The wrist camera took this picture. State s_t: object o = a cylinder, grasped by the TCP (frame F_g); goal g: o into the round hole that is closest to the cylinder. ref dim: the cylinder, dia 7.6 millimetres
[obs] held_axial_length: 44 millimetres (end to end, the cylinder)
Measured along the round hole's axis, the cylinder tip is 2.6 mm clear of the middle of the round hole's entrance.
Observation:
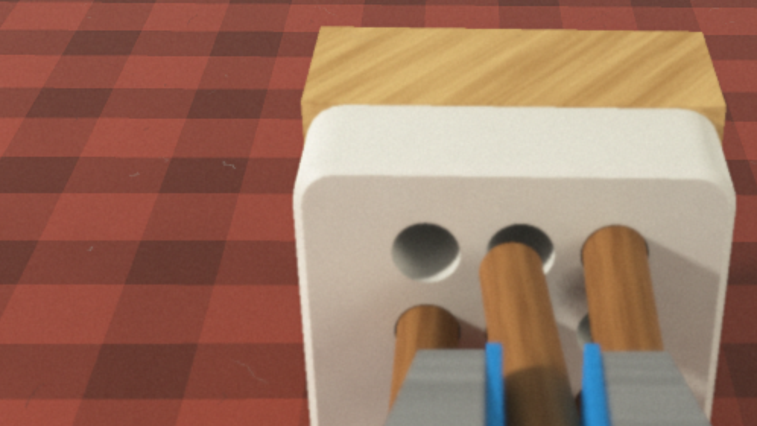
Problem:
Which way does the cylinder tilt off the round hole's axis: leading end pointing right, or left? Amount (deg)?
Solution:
left, 4°
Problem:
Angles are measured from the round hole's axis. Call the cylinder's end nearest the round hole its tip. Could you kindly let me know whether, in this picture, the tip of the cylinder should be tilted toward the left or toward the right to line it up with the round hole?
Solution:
The tip should be tilted toward the right.
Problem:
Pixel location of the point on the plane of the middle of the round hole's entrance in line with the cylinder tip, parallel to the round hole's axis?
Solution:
[510, 258]
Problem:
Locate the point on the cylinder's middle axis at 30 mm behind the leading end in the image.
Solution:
[537, 409]
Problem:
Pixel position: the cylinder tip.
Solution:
[510, 270]
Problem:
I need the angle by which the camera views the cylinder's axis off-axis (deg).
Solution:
28°
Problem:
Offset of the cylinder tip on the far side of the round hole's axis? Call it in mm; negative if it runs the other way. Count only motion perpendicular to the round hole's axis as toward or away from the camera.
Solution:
0.7
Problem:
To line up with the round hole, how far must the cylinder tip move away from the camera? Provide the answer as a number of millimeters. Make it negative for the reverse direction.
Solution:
-0.7
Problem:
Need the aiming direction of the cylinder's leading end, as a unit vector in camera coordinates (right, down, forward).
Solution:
[-0.09, -0.53, 0.84]
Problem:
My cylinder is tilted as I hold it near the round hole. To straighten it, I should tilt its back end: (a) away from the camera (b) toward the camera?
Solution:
a
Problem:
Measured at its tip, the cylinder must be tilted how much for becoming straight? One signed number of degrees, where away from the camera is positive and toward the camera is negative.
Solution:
-3°
